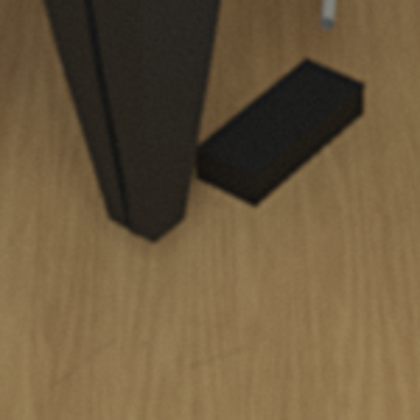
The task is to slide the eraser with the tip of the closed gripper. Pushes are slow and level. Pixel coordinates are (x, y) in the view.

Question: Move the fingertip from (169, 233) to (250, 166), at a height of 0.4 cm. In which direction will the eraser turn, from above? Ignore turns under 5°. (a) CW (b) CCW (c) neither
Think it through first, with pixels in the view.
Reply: In the view, it goes mostly right.
The center of mass is at (281, 130). Projected to the push's height, it's at (281, 135).
The push's line passes through the center of mass.
Pushing right, through the center of mass, slides it with almost no turn.
Answer: c
